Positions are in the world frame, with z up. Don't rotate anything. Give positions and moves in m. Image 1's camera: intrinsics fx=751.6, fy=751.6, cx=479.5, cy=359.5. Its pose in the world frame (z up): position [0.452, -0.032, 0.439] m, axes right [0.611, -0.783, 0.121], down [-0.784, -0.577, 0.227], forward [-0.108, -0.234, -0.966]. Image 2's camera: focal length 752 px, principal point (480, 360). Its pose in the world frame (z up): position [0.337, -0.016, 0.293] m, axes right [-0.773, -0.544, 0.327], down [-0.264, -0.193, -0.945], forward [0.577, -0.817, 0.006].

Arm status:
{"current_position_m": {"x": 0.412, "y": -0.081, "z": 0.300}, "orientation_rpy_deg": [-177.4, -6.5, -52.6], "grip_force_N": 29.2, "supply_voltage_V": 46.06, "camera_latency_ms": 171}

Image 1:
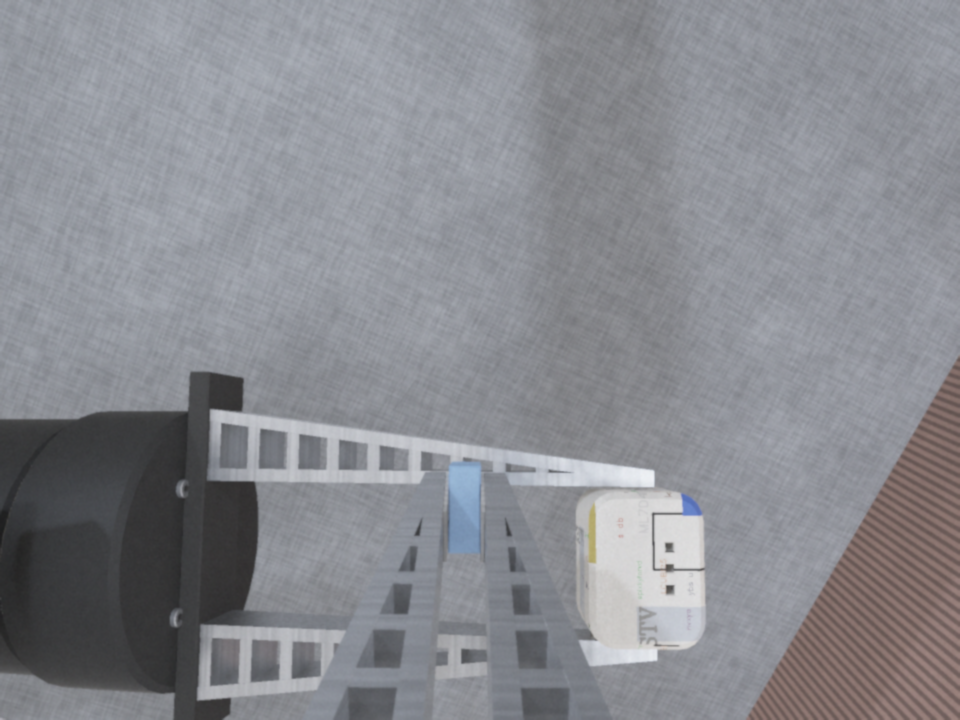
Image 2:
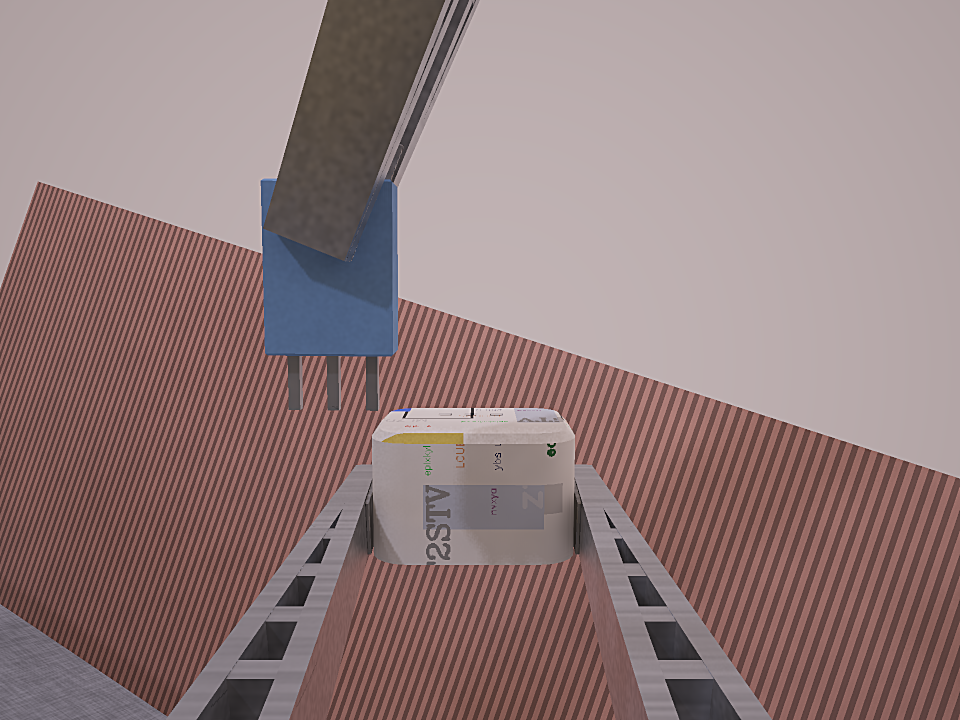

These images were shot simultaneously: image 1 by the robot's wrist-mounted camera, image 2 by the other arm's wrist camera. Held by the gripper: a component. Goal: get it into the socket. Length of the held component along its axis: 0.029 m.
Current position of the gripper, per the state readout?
{"x": 0.412, "y": -0.081, "z": 0.300}
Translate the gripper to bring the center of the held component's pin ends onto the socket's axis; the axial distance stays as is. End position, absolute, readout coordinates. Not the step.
{"x": 0.428, "y": -0.129, "z": 0.311}
